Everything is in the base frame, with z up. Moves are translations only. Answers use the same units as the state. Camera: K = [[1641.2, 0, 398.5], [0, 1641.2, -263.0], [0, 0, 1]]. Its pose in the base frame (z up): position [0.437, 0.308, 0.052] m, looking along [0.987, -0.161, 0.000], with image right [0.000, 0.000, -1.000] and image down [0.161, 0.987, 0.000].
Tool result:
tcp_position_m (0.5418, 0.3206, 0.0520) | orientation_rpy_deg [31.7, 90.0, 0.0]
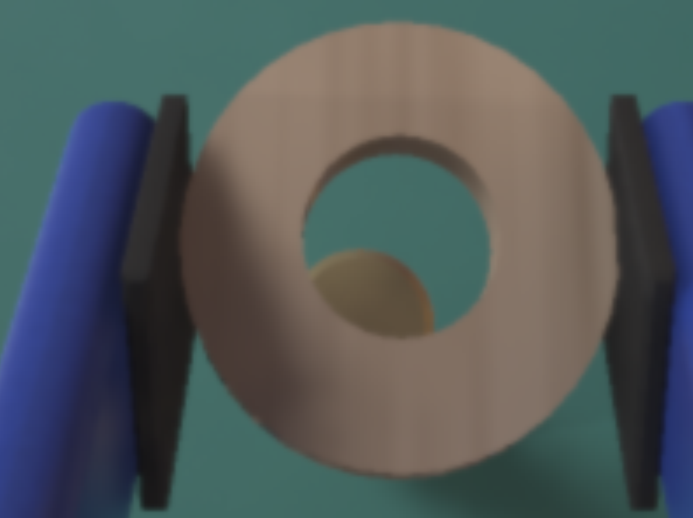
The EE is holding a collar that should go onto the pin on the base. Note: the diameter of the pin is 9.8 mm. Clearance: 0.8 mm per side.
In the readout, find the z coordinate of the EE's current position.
0.0520
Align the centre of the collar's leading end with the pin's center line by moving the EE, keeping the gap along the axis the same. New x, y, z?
(0.5409, 0.3234, 0.0544)
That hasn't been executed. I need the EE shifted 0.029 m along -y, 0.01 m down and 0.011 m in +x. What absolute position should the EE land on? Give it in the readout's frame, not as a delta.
(0.5528, 0.2916, 0.0420)
